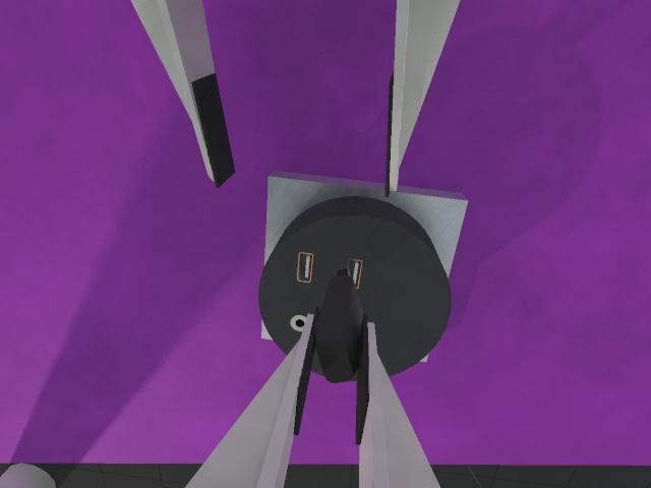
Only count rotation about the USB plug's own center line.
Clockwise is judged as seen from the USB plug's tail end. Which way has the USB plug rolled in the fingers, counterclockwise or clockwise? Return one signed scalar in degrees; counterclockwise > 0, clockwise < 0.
+22.6

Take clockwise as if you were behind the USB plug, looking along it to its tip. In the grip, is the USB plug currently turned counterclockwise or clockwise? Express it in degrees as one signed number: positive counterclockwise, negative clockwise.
+22.6

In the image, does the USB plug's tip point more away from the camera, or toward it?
Away
